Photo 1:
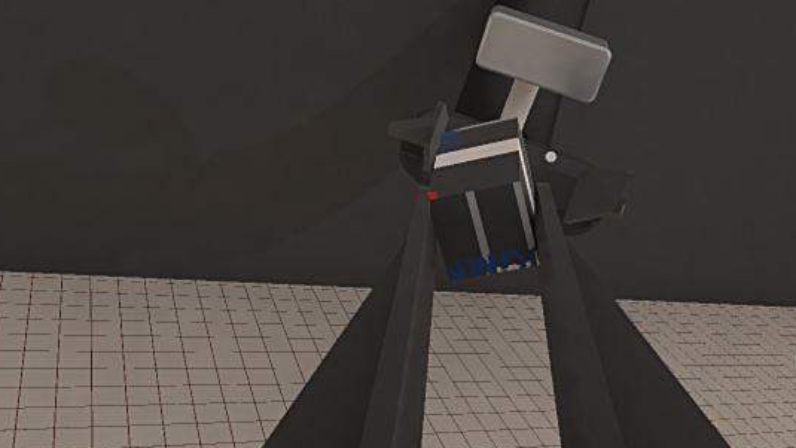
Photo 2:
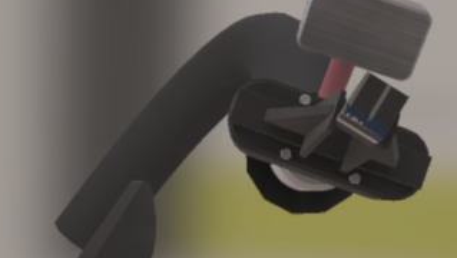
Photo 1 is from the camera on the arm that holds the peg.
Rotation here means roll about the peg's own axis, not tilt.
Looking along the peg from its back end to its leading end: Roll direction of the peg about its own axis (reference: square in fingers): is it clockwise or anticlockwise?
Anticlockwise

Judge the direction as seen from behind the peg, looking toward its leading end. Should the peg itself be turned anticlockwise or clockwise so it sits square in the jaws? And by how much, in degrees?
12° clockwise
